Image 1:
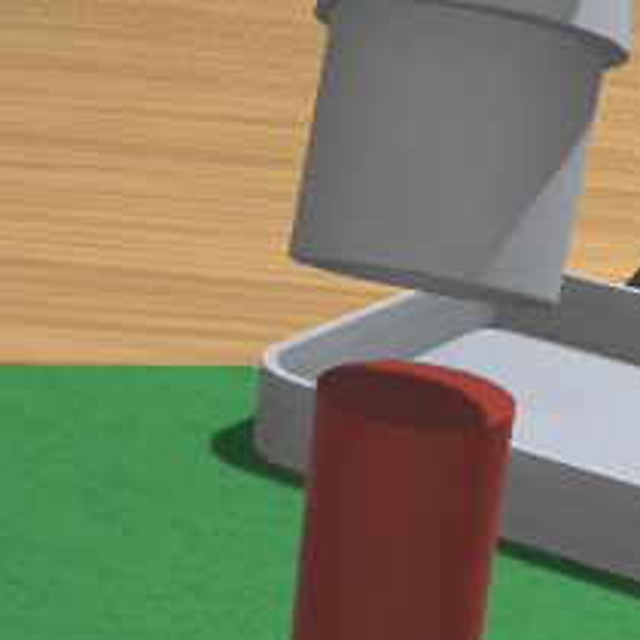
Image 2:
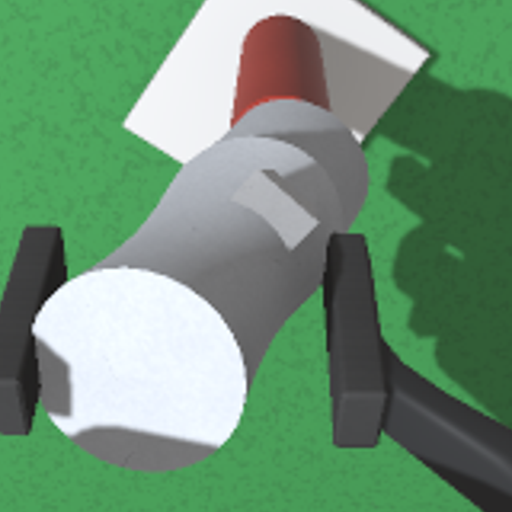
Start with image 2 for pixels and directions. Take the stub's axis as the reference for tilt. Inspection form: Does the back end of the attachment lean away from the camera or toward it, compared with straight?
The back end leans 3.5° away from the camera.

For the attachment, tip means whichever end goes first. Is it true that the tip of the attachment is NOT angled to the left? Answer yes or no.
yes

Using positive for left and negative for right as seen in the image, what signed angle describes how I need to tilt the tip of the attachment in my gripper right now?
19.8°

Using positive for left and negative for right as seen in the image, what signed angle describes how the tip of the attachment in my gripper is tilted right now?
-19.8°

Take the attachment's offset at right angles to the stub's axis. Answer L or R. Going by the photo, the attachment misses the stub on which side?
R
